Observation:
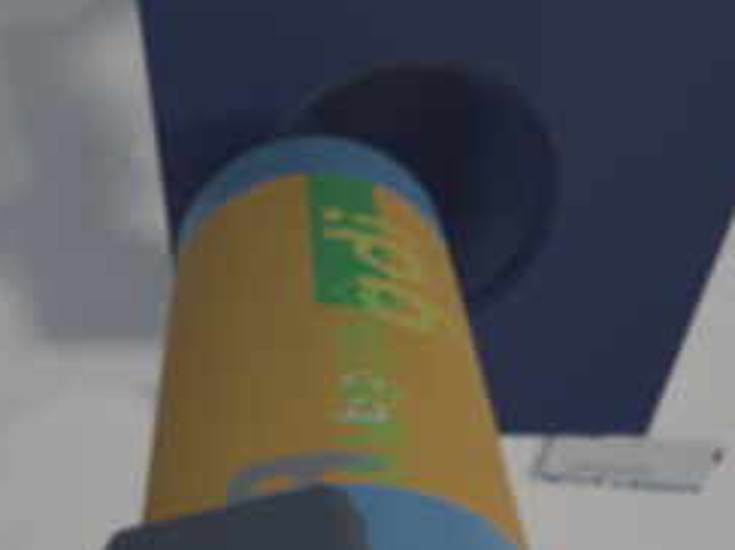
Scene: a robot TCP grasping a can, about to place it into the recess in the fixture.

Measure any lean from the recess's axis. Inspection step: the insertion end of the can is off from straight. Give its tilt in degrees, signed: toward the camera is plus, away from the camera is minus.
-4°

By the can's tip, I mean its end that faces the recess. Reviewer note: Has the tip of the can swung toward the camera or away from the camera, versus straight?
The tip has swung 4° away from the camera.

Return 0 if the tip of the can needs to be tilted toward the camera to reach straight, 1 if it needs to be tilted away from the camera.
0

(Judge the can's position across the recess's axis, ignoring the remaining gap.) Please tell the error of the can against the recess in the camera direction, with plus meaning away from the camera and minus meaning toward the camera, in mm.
+0.9 mm

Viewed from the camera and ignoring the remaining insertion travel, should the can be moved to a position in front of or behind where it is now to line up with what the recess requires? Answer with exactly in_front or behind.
in_front

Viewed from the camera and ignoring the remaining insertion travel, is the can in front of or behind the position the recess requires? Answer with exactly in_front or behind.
behind

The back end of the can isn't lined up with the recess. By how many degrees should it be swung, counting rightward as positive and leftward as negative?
-2°

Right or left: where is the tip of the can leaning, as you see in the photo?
left

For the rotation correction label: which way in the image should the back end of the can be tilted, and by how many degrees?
Left, 2°

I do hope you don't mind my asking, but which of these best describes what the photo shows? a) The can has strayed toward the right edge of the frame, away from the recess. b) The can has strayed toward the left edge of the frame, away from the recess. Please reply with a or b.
b
